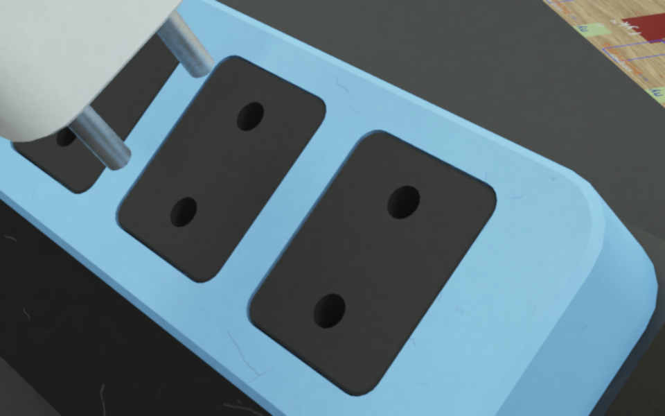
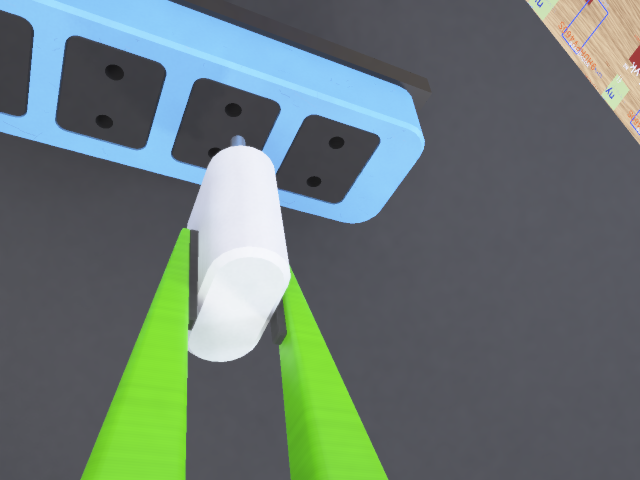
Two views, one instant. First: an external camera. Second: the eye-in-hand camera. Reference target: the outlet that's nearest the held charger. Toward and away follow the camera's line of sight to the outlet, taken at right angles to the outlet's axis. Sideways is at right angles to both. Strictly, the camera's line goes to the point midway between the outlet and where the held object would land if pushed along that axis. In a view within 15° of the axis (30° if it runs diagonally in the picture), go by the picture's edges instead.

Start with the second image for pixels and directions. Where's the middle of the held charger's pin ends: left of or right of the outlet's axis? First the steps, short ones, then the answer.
Tip at (228, 166), outlet at (224, 132)
Gap along the axis ≈ 17.0 mm
Pushed straight in, it lands at (229, 132)
Its miss has a component of 5.5 px right
Scale that way ≈ 3.09 px/mm
Offset = 5.5 / 3.09 = 1.8 mm
Final answer: Right
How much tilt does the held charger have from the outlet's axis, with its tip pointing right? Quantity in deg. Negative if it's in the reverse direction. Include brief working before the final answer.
Tip at (228, 166)
50 mm back along its center line: (233, 279)
If it were straight, that would be at (221, 298)
The difference has a component of 10.5 px right
At about 4.08 px/mm, that's 10.5 / 4.08 = 2.6 mm
Its rear end leans asin(2.6 / 50) = 3° that way, so its tip points left
Final answer: -3
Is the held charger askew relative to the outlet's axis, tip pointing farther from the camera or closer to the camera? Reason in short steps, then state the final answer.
Tip at (228, 166)
50 mm back along its center line: (233, 279)
If it were straight, that would be at (221, 298)
The difference has a component of 17.6 px closer to the camera
At about 2.42 px/mm, that's 17.6 / 2.42 = 7.3 mm
Its rear end leans asin(7.3 / 50) = 8° that way, so its tip points farther from the camera
Final answer: Farther
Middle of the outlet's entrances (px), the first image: (217, 164)
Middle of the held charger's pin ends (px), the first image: (162, 114)
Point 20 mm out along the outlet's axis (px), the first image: (141, 105)
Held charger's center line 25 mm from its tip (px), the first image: (70, 7)
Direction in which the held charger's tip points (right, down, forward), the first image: [0.41, 0.53, 0.74]
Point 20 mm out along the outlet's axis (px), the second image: (221, 173)
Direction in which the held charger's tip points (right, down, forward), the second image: [-0.14, -0.65, 0.74]
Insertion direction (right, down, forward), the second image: [-0.07, -0.75, 0.65]
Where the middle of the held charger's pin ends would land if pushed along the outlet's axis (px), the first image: (225, 163)
